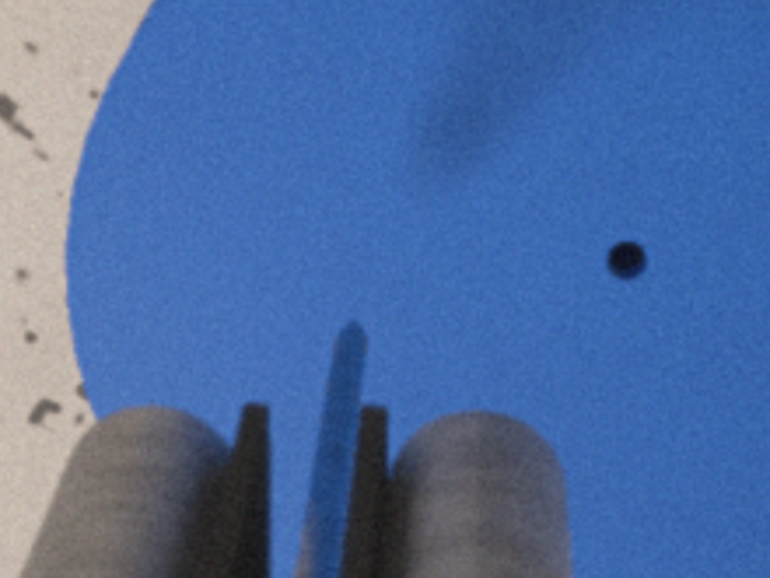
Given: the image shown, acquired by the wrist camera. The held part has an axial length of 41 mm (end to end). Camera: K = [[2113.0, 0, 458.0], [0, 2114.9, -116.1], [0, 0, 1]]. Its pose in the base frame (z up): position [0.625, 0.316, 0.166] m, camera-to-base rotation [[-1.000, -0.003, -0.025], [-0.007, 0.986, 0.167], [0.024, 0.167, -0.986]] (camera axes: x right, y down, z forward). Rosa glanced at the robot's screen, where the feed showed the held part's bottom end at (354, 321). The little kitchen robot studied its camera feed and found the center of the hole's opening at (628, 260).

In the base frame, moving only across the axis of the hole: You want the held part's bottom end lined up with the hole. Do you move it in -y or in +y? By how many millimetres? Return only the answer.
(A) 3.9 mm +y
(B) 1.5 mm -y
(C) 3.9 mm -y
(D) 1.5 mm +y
B
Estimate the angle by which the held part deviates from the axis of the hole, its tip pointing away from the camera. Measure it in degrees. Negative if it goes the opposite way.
-2
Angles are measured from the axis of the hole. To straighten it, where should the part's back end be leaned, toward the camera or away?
It should be leaned toward the camera.
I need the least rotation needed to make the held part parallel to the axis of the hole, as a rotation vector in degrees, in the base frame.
[3, -2, 0]
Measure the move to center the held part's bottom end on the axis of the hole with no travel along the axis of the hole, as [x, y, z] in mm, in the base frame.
[-20.2, -1.5, 0.0]
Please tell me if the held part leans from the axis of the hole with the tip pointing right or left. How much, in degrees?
3° right
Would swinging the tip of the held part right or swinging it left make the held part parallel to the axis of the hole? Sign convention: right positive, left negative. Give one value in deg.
-3
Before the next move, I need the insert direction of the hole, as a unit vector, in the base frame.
[0.00, 0.00, -1.00]
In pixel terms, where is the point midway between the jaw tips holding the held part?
(316, 537)
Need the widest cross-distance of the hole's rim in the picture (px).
39
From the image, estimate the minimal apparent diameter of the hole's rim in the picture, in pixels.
37
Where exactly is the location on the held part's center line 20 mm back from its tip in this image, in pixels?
(333, 456)
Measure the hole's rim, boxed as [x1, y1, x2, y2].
[608, 241, 647, 278]
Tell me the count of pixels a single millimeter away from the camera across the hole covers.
12.8
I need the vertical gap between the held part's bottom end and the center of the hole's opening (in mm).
8.2
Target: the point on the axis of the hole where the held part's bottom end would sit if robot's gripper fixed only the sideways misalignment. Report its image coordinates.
(640, 300)
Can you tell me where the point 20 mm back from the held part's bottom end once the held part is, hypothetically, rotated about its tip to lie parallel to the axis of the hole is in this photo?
(346, 442)
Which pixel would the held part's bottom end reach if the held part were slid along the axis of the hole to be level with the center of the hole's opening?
(357, 280)
